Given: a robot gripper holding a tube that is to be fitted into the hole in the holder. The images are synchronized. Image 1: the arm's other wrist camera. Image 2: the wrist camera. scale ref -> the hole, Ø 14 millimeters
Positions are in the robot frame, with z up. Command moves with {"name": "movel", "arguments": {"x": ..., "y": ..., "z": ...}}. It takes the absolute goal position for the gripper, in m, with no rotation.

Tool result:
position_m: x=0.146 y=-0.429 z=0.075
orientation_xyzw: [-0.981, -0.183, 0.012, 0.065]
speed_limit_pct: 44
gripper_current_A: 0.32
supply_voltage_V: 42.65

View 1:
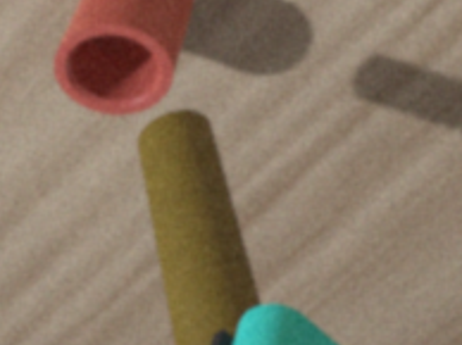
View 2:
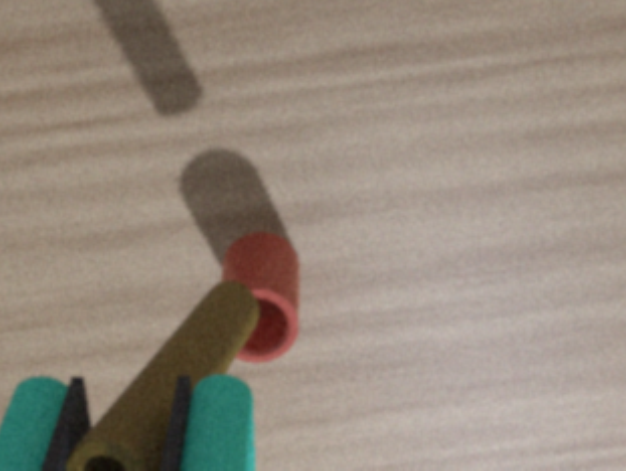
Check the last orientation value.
[-0.981, -0.183, 0.012, 0.065]
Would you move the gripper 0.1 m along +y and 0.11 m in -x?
{"name": "movel", "arguments": {"x": 0.036, "y": -0.329, "z": 0.075}}
